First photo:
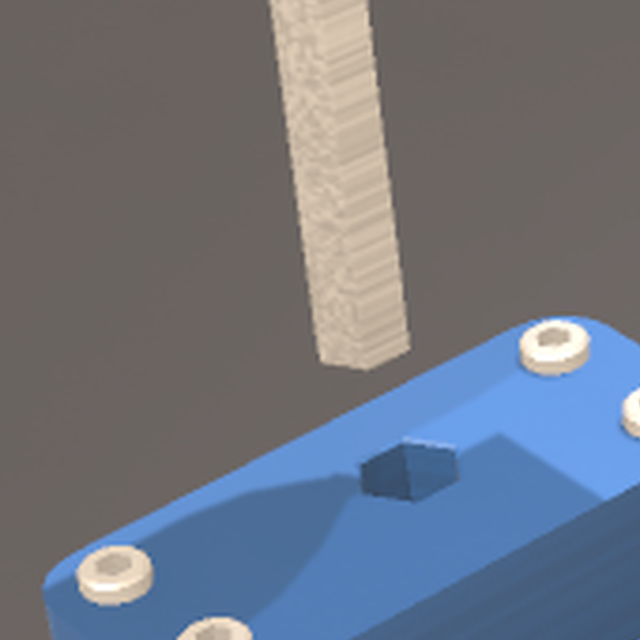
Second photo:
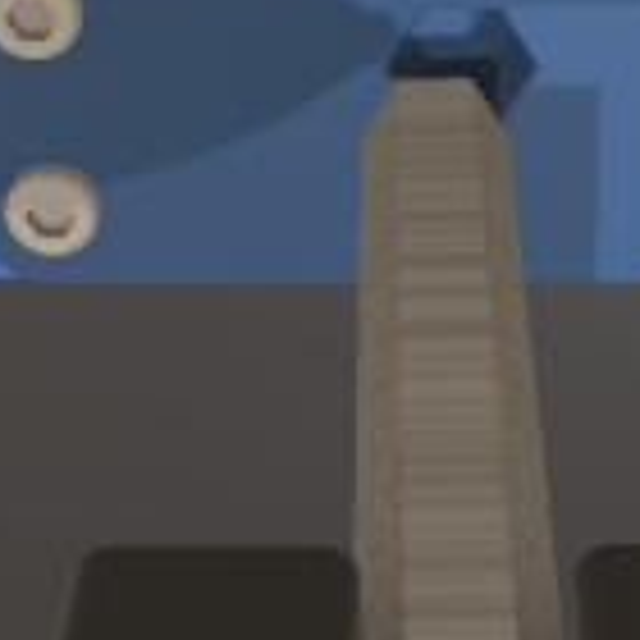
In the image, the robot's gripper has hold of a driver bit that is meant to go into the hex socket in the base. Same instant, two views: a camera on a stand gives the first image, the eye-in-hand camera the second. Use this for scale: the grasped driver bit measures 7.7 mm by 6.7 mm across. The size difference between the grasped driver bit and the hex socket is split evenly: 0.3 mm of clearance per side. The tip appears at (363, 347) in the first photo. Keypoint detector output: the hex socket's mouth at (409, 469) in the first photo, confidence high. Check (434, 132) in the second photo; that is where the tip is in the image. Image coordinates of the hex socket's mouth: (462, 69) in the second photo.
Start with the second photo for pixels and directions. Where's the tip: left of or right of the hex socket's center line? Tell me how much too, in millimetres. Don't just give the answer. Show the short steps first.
Tip at (434, 132), hex socket at (462, 69)
Gap along the axis ≈ 11.2 mm
Pushed straight in, it lands at (435, 43)
Its miss has a component of 27.1 px left
Scale that way ≈ 17.4 px/mm
Offset = 27.1 / 17.4 = 1.6 mm
Answer: 1.6 mm left
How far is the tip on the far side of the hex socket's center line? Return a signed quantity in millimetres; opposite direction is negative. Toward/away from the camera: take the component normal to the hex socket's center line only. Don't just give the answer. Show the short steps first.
The second photo: tip at (434, 132), hex socket at (462, 69)
The first photo: tip at (363, 347), hex socket at (409, 469)
Let g be the gap along the axis, d the offset away from the second photo's camera, and s the offset to the right in the second photo
s ≈ -1.6 mm
In the second photo it looks 3.4 mm out along the axis: 0.43 g + 0.9 d + 0.01 s = 3.4
In the first photo it looks 9.5 mm out along the axis: 0.82 g - 0.48 d + 0.3 s = 9.5
Solving: g = 11.2 mm, d = -1.6 mm
Answer: -1.6
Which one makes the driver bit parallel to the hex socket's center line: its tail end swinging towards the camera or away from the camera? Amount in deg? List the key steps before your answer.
Tip at (434, 132)
30 mm back along its center line: (449, 449)
If it were straight, that would be at (429, 460)
The difference has a component of 10.2 px towards the camera
At about 19.99 px/mm, that's 10.2 / 19.99 = 0.5 mm
Its tail end leans asin(0.5 / 30) = 1° that way, so its tip points away from the camera
Answer: 1 degree away
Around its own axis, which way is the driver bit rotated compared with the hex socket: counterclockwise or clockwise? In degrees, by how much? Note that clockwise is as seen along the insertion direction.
0 degrees
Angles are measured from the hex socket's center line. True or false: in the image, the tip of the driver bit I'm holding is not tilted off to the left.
False
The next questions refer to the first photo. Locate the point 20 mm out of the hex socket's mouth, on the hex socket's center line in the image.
(378, 249)
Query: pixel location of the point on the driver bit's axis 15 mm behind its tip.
(340, 174)
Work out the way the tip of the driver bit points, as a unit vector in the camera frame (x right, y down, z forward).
[0.03, 0.80, 0.59]
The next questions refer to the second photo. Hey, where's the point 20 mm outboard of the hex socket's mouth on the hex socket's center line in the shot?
(464, 241)
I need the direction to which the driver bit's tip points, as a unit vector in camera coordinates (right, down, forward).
[-0.02, -0.42, 0.91]
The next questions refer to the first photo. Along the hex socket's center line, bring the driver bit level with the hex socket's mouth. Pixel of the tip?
(381, 469)
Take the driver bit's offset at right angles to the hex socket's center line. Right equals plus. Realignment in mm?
2.2 mm
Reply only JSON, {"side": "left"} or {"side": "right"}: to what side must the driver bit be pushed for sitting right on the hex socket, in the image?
{"side": "right"}
